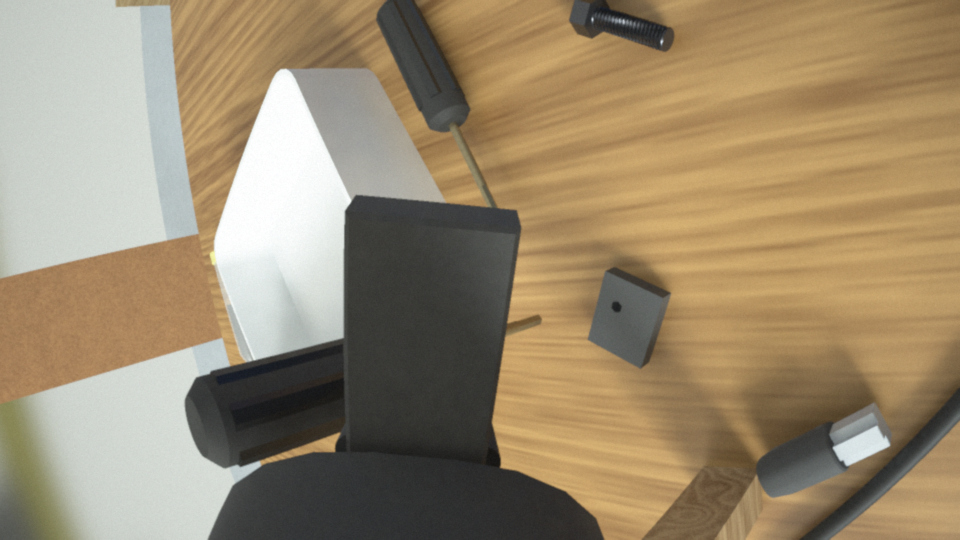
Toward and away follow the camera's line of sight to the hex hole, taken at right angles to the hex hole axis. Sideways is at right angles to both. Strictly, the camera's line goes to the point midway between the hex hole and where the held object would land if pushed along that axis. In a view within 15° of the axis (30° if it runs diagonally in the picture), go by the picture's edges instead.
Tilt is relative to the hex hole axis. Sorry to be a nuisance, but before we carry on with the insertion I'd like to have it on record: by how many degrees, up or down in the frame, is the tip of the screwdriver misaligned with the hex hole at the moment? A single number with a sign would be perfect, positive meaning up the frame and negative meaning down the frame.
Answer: -3°
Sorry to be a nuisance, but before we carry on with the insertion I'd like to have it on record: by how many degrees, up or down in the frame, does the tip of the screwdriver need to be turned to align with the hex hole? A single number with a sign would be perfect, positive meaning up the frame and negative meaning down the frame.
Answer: +3°
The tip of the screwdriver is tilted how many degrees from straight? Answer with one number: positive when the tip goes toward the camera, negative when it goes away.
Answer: -3°
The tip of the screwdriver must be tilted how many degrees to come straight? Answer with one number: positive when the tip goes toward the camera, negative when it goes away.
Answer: +3°
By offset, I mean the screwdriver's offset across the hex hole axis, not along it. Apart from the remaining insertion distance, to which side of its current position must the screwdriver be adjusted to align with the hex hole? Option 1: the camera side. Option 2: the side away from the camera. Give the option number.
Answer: 1
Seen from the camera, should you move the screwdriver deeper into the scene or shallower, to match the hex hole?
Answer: Shallower
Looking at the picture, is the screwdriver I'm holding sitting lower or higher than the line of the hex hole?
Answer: higher
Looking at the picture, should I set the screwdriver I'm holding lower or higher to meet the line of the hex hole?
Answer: lower
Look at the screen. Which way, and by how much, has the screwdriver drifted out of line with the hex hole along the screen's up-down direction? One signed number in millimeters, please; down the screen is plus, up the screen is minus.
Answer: -7.4 mm
